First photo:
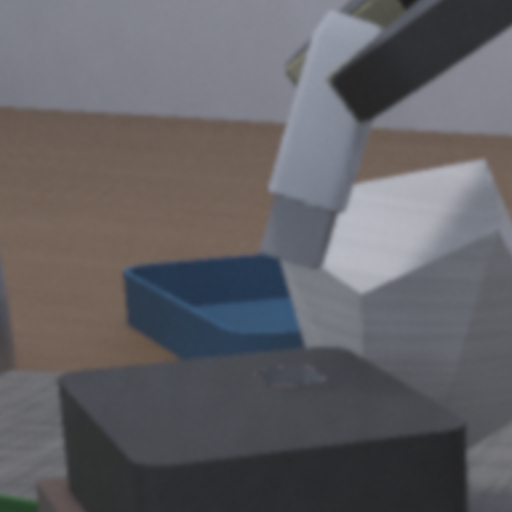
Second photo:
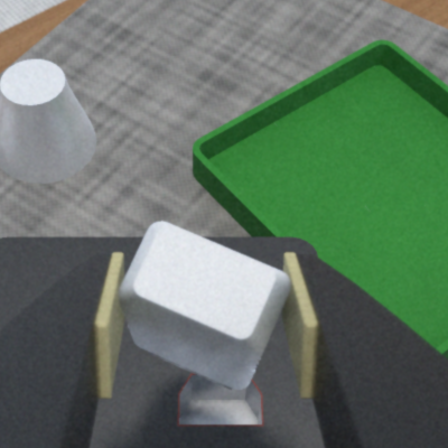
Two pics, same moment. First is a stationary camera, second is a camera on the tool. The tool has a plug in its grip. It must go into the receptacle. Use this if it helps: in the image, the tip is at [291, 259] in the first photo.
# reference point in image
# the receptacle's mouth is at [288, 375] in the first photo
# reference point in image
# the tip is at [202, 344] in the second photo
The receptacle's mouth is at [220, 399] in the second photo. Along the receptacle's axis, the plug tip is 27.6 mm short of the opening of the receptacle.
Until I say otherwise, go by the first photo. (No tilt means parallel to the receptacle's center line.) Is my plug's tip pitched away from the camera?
No.
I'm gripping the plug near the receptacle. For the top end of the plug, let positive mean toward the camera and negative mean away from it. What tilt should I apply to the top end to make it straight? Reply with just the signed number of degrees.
6
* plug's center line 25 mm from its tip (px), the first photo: [322, 152]
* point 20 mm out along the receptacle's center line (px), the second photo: [222, 358]
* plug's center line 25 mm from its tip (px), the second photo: [203, 320]
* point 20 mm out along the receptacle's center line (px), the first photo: [283, 290]
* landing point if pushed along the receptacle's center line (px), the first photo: [298, 378]
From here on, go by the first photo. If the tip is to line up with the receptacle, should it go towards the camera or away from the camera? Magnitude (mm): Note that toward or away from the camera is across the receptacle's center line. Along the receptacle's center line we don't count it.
4 mm away
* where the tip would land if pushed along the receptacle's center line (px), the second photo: [201, 402]
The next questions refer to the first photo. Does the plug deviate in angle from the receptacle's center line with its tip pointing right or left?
left
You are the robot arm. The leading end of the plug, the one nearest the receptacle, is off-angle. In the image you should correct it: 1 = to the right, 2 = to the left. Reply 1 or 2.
1
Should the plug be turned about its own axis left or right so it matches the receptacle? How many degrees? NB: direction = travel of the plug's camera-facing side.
24° right
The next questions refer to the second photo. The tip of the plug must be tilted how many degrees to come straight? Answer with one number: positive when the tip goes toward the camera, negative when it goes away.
+20°
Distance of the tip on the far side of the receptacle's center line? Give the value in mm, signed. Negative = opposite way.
-1
